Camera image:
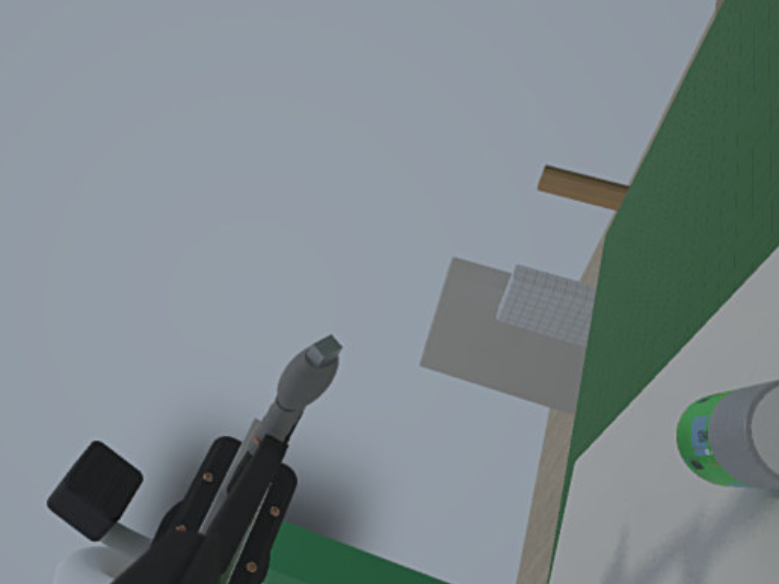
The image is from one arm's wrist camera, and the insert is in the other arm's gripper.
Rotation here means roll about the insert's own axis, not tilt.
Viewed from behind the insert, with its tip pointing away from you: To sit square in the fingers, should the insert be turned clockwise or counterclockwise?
Clockwise
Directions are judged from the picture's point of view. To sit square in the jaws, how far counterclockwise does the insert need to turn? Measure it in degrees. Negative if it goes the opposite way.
+29
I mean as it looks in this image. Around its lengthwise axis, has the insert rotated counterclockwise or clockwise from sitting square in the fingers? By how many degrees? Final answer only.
Clockwise, 29°
